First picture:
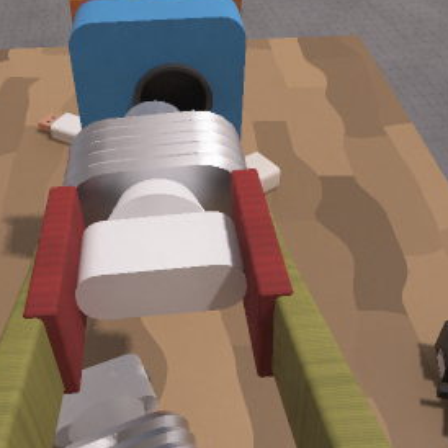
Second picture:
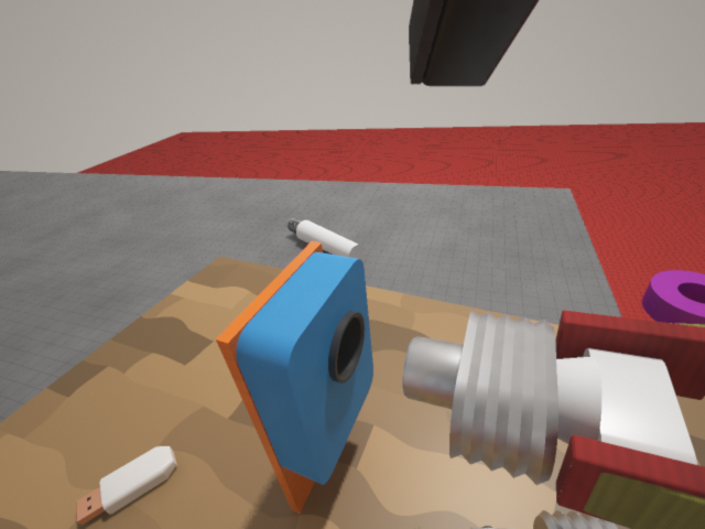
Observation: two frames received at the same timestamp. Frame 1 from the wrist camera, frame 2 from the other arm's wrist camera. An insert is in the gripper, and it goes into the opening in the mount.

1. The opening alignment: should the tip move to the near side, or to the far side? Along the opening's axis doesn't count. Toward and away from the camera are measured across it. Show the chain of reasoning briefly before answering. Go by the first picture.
The first picture: tip at (154, 129), opening at (173, 103)
The second picture: tip at (410, 366), opening at (351, 347)
Let g be the gap along the axis, d the offset away from the first picture's camera, and s the offset to the right in the first picture
s ≈ -6.7 mm
In the first picture it looks 7.8 mm out along the axis: 0.52 g + 0.86 d + 0.03 s = 7.8
In the second picture it looks 21.6 mm out along the axis: 0.94 g + 0.26 d + 0.21 s = 21.6
Solving: g = 26.3 mm, d = -6.6 mm
=> Far side
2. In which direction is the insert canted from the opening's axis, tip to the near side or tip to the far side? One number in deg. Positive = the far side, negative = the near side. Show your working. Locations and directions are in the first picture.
If it were straight, the insert would be seen about 34° from end-on
It's seen about 30° from end-on
Its tail end leans 34 - 30 = 4° to the near side, so its tip points to the far side
=> 4
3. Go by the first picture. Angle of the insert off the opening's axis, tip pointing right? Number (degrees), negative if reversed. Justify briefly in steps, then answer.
Tip at (154, 129)
50 mm back along its center line: (158, 232)
If it were straight, that would be at (155, 242)
The difference has a component of 3.3 px right
At about 4.07 px/mm, that's 3.3 / 4.07 = 0.8 mm
Its tail end leans asin(0.8 / 50) = 1° that way, so its tip points left
=> -1
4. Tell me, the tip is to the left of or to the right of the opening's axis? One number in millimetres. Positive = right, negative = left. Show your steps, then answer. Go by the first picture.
Tip at (154, 129), opening at (173, 103)
Gap along the axis ≈ 26.4 mm
Pushed straight in, it lands at (153, 87)
Its miss has a component of 19.1 px left
Scale that way ≈ 2.84 px/mm
Offset = 19.1 / 2.84 = 6.7 mm
=> -6.7
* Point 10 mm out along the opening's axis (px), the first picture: (174, 118)
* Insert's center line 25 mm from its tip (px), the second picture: (487, 382)
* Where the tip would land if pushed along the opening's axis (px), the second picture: (342, 347)
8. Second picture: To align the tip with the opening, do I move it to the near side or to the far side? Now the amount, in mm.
9.4 mm to the far side
